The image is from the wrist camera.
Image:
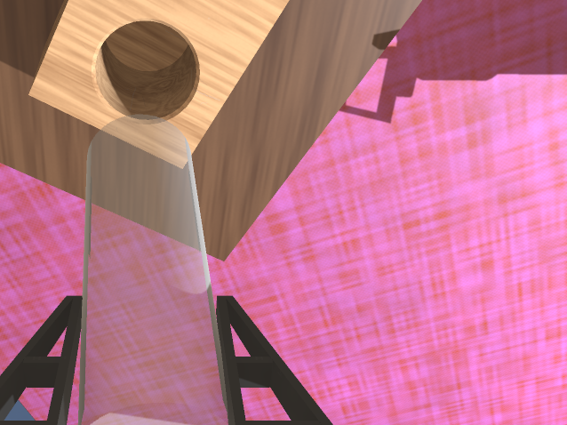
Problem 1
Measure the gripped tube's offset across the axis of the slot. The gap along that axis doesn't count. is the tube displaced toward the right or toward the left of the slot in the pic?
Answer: toward the left

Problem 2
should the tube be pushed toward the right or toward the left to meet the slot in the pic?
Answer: toward the right

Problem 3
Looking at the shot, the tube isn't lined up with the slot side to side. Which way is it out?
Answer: Left

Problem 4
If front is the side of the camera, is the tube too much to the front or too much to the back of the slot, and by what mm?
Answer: Too much to the back, 4.9 mm.

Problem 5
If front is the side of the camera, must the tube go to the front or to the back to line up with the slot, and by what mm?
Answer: To the front, 4.9 mm.

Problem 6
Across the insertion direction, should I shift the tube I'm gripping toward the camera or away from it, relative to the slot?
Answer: I should shift it toward the camera.

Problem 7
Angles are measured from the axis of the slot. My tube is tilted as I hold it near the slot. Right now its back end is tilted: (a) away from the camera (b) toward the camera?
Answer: a

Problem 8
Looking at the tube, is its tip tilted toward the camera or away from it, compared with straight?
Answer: toward

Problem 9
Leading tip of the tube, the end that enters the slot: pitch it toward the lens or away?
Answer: Away

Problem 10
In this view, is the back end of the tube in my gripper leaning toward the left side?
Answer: No

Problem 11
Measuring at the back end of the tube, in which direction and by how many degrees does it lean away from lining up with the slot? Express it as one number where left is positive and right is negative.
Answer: -3°
